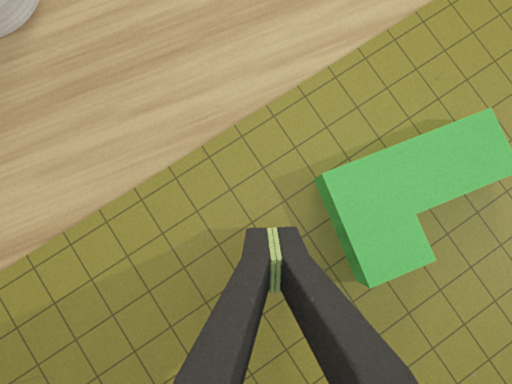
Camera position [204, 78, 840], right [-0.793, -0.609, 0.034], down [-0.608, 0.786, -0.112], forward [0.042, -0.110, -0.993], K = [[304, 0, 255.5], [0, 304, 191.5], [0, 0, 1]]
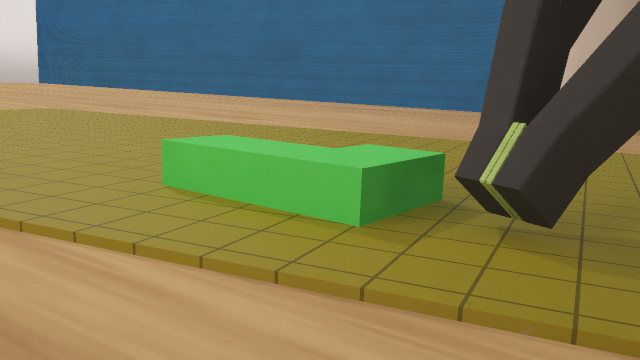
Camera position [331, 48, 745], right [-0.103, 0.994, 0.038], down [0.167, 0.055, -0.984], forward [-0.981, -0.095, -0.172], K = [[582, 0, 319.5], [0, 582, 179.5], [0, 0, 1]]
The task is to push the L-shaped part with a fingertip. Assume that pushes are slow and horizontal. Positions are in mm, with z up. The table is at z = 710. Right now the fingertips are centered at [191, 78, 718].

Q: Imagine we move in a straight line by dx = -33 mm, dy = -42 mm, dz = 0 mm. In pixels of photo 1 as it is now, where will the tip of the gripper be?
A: [397, 211]

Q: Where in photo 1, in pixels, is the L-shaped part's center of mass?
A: [407, 189]

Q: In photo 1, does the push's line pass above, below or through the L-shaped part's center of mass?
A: Below it

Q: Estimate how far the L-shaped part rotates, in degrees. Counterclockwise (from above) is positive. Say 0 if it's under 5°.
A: 7
